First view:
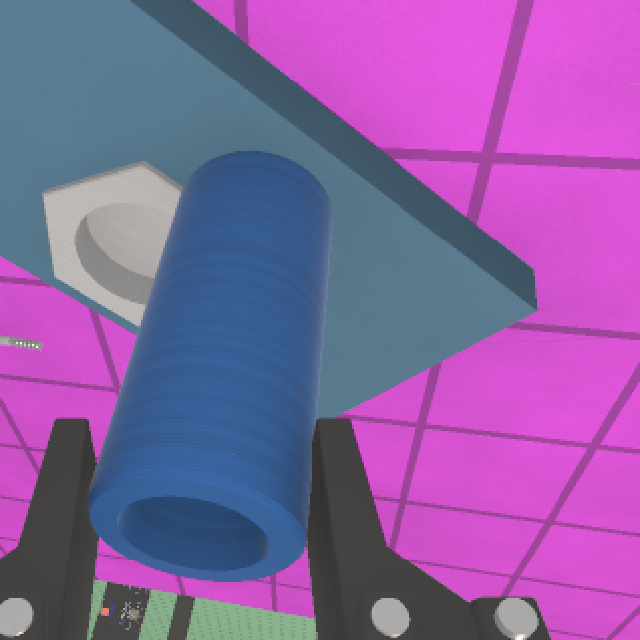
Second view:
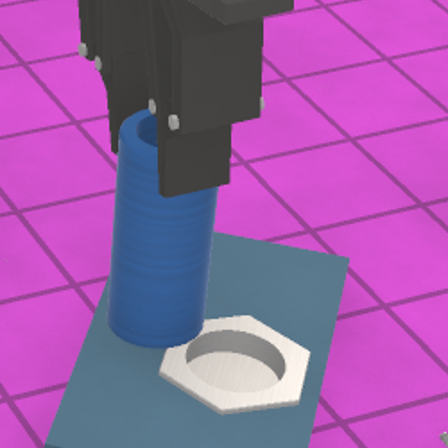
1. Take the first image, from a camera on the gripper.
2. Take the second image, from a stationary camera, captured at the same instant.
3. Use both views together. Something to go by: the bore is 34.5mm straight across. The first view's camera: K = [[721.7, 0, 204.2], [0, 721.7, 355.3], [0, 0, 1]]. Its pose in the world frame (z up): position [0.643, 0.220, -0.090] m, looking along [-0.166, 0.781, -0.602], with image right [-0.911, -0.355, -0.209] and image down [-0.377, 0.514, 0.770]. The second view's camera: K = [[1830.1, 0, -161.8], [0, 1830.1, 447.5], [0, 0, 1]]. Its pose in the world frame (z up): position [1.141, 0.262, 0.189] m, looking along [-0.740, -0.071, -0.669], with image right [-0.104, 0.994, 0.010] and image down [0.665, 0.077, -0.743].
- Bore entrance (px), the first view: (141, 258)
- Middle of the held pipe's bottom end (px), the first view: (254, 217)
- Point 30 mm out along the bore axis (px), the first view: (106, 351)
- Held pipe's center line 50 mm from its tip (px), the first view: (219, 397)
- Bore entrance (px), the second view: (235, 360)
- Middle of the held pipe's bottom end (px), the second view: (155, 319)
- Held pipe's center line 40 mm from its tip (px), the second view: (163, 224)
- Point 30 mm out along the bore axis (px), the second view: (249, 291)
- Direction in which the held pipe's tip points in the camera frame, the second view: [0.04, 0.76, 0.64]
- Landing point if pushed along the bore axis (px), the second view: (154, 322)
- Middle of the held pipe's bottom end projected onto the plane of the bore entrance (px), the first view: (255, 214)

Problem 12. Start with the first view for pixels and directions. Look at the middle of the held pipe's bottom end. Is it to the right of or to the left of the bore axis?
Right

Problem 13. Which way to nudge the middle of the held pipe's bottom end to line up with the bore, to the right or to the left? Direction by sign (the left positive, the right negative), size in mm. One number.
21.9

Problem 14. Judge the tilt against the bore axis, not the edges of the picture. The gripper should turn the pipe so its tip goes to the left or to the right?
So the tip goes to the right.

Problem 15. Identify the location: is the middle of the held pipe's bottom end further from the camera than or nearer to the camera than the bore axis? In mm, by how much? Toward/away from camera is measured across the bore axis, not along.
Nearer, 24.8 mm

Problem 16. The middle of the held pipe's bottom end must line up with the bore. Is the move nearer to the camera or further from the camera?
Further

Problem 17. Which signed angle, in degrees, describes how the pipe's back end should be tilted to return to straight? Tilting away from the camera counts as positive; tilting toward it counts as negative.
+3°

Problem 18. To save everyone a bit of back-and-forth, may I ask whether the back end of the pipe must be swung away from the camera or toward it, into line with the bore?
Away

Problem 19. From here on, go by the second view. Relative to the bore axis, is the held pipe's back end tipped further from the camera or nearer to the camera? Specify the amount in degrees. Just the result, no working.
Further, 1 degree

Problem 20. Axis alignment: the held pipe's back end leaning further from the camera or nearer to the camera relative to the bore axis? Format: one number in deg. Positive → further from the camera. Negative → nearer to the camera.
1

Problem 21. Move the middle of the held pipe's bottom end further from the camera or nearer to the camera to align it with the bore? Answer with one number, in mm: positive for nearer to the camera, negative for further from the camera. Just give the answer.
14.3

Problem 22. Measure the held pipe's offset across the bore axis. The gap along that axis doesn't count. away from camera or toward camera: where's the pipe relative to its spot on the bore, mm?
away from camera, 14.3 mm
